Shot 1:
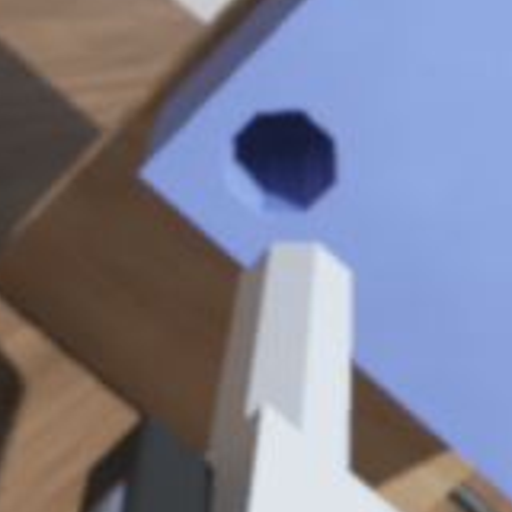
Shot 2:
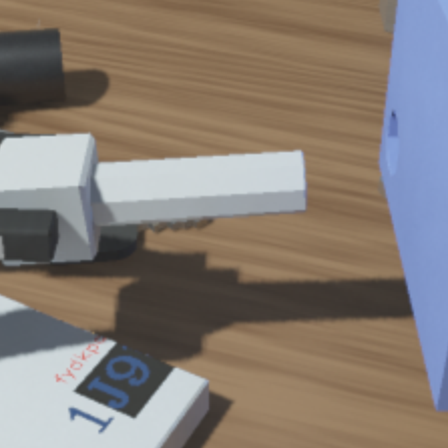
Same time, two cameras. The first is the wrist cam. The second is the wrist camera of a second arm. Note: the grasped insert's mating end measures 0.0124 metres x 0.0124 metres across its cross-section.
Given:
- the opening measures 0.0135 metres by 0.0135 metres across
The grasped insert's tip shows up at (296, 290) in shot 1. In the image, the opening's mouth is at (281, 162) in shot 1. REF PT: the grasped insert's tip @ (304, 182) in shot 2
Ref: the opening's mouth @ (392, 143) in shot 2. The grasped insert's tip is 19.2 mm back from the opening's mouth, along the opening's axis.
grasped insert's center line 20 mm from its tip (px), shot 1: (286, 383)
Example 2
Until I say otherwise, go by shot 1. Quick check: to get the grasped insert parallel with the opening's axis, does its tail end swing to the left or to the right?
right
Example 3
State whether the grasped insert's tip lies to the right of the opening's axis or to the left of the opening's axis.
right
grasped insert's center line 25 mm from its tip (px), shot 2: (184, 189)
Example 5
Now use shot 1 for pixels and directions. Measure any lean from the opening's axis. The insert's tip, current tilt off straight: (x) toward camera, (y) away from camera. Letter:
x
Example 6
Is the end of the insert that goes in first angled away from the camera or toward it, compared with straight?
toward
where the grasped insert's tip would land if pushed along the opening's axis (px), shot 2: (395, 182)
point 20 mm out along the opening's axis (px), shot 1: (277, 220)
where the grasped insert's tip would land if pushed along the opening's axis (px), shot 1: (297, 228)
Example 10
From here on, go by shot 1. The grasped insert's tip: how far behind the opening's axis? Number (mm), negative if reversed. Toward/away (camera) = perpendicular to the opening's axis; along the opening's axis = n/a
9
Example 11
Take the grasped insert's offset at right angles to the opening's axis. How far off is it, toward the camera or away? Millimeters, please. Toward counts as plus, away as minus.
-9 mm
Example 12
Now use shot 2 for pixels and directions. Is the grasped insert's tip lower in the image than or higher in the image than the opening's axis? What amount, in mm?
8 mm lower
